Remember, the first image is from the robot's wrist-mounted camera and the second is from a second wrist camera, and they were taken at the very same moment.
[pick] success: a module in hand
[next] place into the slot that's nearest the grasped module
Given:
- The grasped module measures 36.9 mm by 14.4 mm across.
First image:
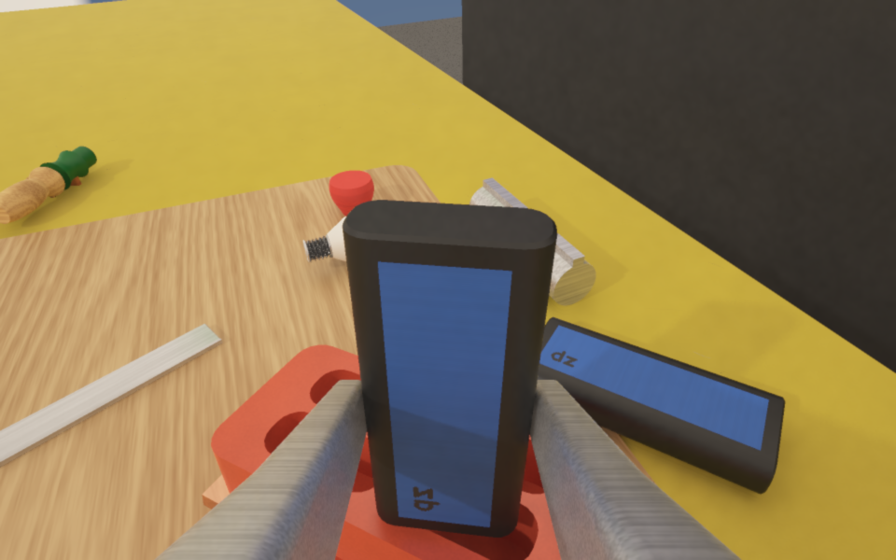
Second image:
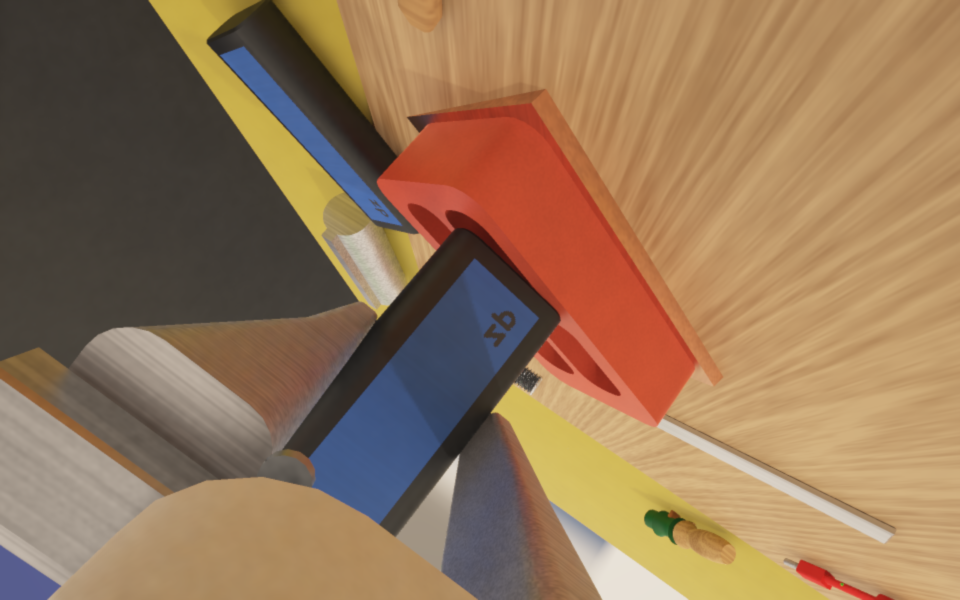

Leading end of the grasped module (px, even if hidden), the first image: [447, 507]
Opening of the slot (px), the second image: [499, 264]
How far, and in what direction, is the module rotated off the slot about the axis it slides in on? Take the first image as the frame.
19 degrees counterclockwise
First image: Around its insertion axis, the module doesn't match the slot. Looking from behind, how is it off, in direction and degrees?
Counter-clockwise by 19°
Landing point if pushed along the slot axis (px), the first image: [447, 507]
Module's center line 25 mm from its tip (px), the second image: [448, 349]
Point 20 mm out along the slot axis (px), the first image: [463, 461]
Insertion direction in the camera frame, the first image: [0.00, 0.83, 0.56]
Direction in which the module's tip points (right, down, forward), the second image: [0.62, -0.76, 0.21]
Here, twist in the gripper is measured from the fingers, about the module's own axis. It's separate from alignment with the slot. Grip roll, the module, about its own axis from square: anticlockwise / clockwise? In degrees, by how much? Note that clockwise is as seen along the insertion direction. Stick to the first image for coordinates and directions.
Clockwise, 7°
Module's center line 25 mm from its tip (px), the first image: [447, 444]
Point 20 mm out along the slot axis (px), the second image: [450, 323]
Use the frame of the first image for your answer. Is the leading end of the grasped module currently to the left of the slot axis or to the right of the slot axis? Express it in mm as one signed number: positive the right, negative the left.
-4
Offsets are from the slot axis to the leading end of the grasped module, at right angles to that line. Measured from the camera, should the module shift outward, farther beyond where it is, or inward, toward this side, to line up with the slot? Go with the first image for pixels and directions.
Inward
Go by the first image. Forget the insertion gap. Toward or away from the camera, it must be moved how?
Toward the camera
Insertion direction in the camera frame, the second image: [0.61, -0.76, 0.21]
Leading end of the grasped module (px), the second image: [508, 274]
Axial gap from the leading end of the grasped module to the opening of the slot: 0 mm
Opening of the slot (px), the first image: [462, 510]
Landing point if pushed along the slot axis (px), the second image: [509, 274]
